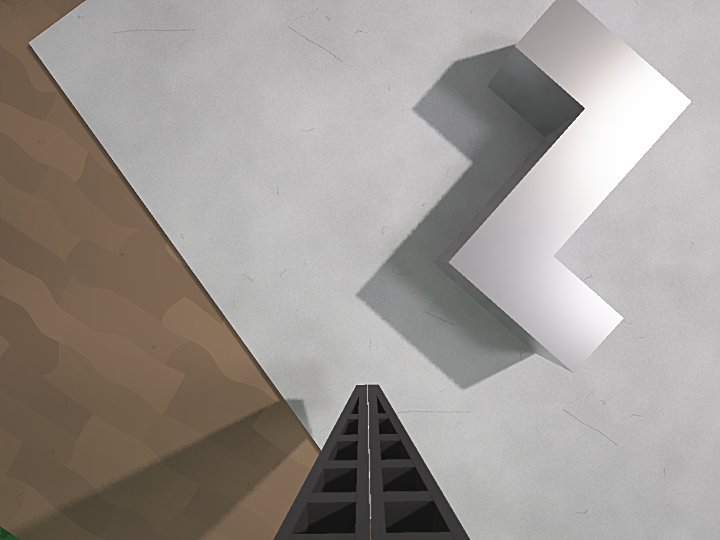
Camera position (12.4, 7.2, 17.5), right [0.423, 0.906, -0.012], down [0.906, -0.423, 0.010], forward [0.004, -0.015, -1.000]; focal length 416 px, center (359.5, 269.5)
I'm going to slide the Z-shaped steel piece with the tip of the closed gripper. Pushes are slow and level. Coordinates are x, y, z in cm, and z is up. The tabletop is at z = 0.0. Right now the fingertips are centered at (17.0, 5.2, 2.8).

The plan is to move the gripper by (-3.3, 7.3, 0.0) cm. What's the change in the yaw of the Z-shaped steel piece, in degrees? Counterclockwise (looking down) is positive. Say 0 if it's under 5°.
0
